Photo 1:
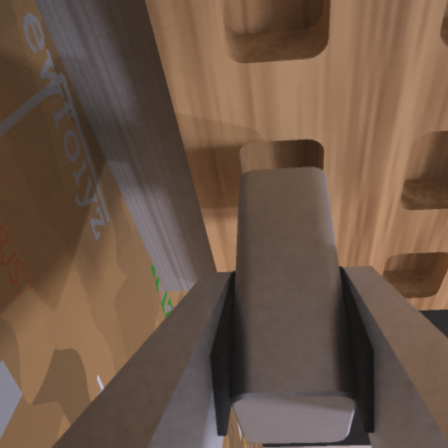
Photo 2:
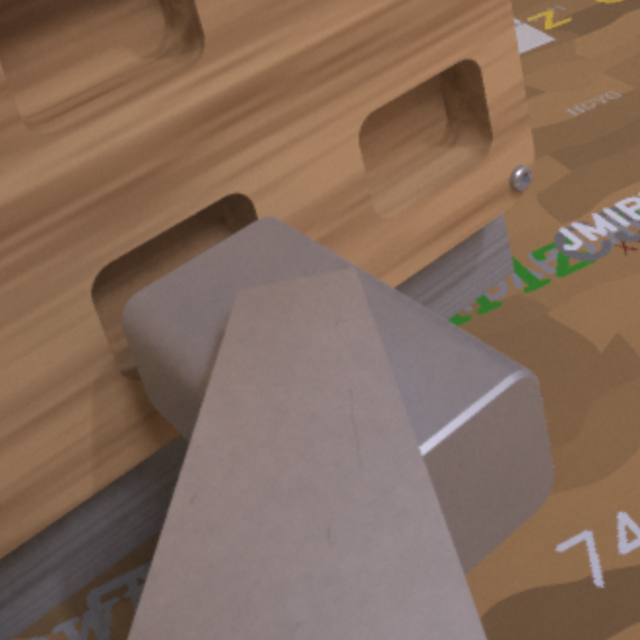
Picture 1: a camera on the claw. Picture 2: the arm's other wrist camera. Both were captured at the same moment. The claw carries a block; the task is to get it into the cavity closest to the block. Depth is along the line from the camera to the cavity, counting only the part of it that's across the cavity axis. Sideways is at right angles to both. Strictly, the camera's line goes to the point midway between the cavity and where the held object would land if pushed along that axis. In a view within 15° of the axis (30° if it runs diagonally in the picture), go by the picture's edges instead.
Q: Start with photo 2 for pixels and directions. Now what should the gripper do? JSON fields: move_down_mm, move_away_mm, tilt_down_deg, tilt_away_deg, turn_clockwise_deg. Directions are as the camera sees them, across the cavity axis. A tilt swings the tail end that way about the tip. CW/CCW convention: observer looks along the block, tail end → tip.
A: {"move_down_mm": -0.2, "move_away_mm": 0.1, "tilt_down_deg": 0, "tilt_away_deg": 0, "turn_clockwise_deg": 0}
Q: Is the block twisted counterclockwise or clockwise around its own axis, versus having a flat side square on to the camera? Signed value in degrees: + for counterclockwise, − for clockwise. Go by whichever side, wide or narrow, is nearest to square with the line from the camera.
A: -26
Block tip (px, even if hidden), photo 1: (283, 206)
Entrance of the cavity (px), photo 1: (282, 182)
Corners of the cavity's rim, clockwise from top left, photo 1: (236, 143), (324, 138), (321, 214), (247, 218)
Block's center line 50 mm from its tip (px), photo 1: (293, 396)
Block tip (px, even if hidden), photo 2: (216, 309)
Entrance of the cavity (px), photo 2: (188, 285)
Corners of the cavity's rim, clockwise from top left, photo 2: (83, 277), (247, 183), (279, 292), (126, 391)
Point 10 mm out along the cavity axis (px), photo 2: (219, 310)
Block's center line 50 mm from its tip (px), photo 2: (432, 480)
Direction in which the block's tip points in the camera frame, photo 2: [-0.57, -0.21, 0.79]
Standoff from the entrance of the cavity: 9.6 mm
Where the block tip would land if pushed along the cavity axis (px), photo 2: (187, 286)
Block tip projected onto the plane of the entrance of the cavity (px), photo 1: (282, 181)
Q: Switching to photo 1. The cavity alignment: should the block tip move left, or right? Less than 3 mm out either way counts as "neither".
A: neither
